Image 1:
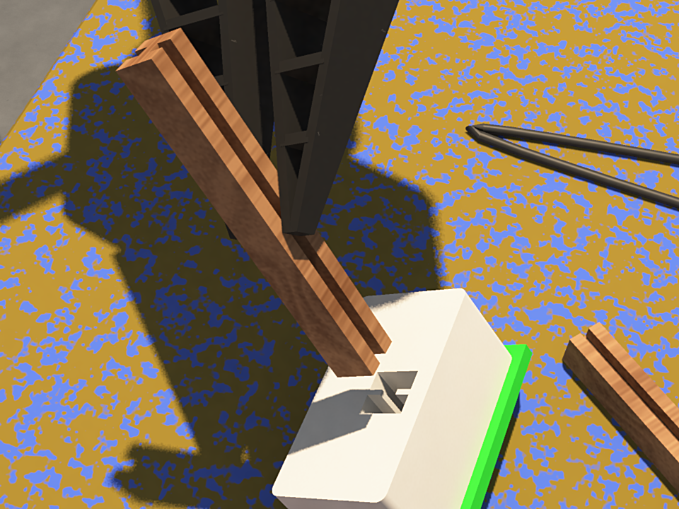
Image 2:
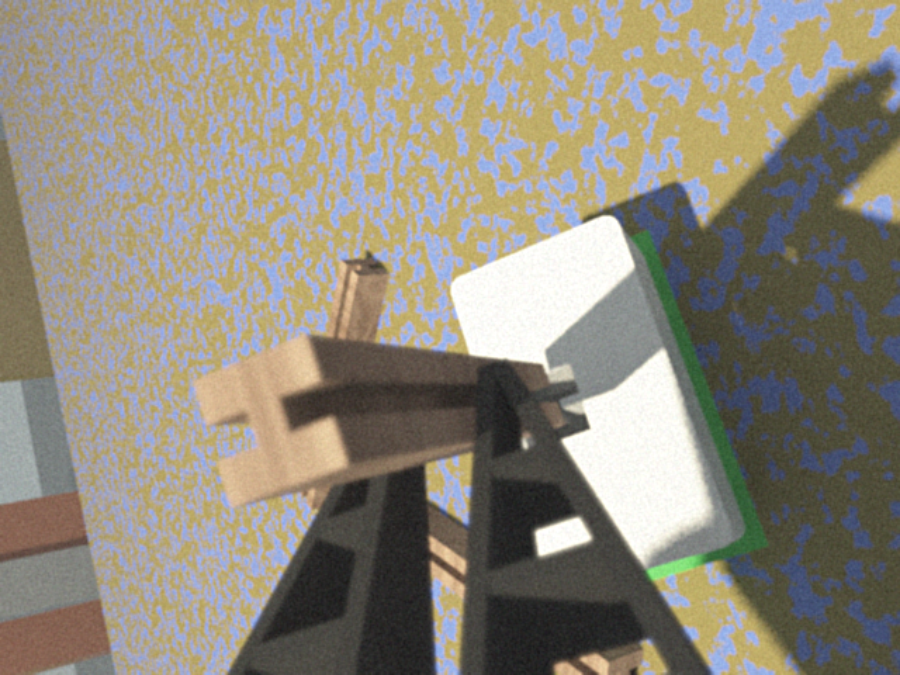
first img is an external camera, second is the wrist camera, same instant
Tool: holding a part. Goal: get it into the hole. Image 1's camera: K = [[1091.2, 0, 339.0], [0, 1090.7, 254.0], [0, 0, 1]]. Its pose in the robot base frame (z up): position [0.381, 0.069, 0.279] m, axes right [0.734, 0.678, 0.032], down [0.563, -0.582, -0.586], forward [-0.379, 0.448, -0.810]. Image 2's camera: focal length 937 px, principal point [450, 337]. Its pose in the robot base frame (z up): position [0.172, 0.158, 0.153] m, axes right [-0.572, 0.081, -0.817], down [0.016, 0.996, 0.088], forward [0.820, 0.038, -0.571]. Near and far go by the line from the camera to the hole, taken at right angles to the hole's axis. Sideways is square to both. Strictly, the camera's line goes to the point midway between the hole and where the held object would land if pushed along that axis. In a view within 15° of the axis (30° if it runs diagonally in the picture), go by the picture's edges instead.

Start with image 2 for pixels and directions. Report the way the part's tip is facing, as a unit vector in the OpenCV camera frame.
[0.31, 0.05, 0.95]
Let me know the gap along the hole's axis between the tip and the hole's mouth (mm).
13
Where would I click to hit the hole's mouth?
[549, 408]
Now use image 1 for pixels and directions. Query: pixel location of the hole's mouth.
[388, 392]
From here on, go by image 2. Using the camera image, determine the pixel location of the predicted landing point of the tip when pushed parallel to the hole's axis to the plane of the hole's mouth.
[545, 410]
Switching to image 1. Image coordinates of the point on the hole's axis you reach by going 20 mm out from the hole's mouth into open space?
[347, 342]
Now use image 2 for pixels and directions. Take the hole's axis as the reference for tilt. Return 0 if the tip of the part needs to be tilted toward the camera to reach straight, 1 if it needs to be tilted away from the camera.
0
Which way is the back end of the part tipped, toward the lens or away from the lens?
Toward the lens
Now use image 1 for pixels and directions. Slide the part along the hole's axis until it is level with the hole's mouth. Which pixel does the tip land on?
[391, 391]
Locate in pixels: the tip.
[364, 359]
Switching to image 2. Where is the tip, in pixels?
[524, 404]
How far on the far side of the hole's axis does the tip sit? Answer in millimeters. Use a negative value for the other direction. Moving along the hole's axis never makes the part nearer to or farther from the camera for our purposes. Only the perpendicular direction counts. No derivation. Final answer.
1
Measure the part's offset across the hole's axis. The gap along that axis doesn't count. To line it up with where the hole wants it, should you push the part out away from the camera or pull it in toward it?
Pull in
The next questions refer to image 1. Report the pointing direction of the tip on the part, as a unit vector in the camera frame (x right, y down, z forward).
[0.49, 0.74, 0.46]
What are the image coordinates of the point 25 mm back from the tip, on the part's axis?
[312, 285]
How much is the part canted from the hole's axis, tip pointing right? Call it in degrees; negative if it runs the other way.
-4
